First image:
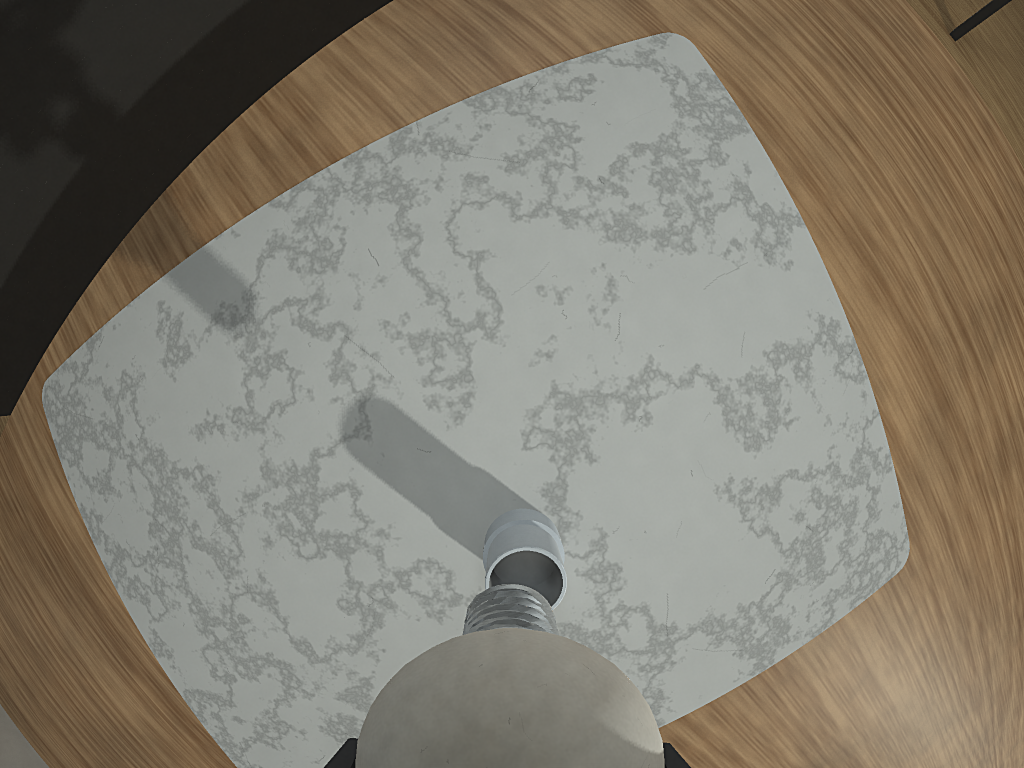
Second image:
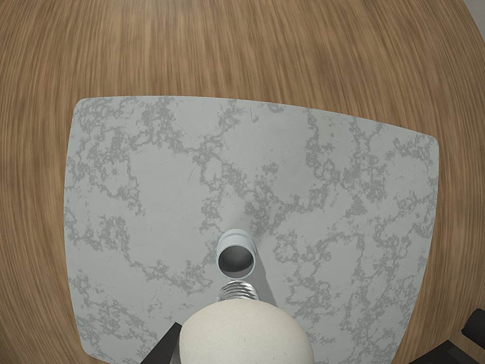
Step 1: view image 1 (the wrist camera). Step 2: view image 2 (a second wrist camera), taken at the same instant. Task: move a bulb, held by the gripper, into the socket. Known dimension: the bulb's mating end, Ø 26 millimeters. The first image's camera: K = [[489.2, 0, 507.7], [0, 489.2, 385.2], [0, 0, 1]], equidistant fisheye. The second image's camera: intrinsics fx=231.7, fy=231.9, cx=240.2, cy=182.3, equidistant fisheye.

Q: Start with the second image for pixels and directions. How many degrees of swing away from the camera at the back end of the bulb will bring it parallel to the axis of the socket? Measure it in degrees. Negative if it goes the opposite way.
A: 0

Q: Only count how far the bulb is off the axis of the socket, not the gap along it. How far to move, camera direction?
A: 9 mm toward the camera.
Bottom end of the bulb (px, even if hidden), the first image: (510,621)
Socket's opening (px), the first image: (526,584)
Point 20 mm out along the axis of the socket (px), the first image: (528,608)
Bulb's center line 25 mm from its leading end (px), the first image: (510,670)
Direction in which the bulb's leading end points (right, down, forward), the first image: [0.00, -0.03, 1.00]
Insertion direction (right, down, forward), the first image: [0.00, -0.02, 1.00]
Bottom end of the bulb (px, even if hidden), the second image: (238,297)
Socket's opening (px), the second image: (236,262)
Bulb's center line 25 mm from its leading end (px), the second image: (239,320)
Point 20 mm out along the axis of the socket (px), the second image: (235,272)
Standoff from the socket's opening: 41 mm
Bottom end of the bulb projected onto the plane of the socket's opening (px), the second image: (238,272)
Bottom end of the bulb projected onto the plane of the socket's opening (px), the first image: (509,568)
